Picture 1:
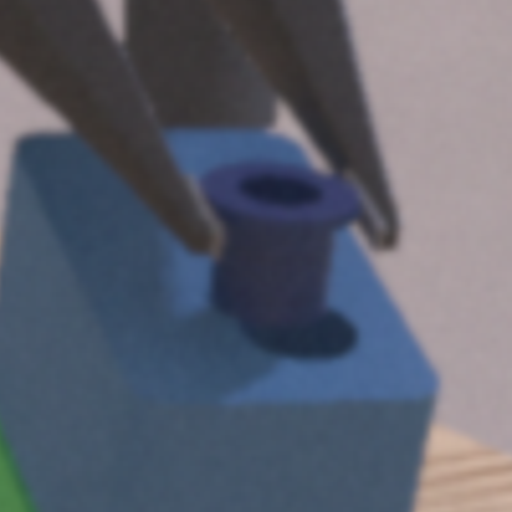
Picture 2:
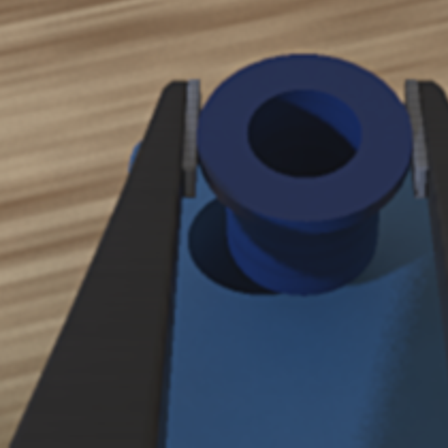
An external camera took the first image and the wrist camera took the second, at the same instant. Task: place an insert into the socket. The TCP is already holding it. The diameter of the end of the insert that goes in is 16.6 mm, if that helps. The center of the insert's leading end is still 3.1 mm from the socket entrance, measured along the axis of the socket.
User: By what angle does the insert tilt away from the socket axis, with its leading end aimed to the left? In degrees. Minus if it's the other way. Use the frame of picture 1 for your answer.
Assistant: -3
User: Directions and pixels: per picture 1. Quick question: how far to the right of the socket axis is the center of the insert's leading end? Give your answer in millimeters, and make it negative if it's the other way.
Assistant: -5
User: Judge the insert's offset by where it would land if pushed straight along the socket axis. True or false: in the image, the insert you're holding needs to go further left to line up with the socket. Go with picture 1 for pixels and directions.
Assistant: False
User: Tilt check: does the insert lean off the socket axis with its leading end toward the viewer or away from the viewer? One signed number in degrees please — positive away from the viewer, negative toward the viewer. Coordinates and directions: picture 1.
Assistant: -8
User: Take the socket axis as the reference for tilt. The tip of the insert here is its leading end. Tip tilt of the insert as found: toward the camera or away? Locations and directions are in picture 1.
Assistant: As found, the tip is tilted 8° toward the camera.
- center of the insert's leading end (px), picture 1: (267, 302)
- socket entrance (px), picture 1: (298, 329)
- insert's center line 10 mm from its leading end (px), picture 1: (275, 235)
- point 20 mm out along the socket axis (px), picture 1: (321, 203)
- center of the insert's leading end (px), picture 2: (302, 231)
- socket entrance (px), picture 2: (263, 238)
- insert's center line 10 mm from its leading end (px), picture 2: (303, 173)
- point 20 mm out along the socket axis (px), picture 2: (262, 99)
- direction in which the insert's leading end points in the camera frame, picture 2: [0.00, 0.77, 0.64]
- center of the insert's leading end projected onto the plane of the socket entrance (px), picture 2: (302, 252)
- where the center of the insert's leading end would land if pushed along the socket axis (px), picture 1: (264, 322)
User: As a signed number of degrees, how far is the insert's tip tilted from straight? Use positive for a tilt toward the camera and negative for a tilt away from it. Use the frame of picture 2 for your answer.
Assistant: -9°
